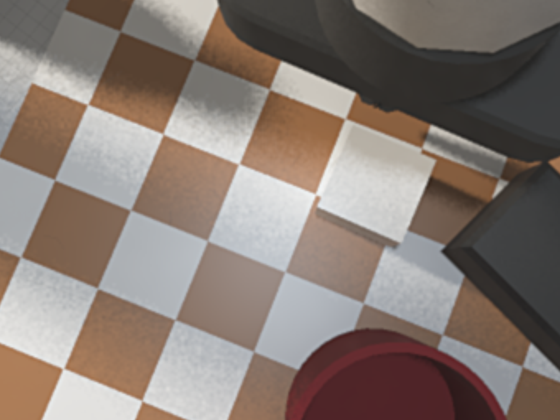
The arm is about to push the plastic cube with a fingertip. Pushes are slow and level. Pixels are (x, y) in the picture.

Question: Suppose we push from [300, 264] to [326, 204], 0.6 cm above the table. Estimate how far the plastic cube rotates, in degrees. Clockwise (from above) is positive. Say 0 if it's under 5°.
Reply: 11
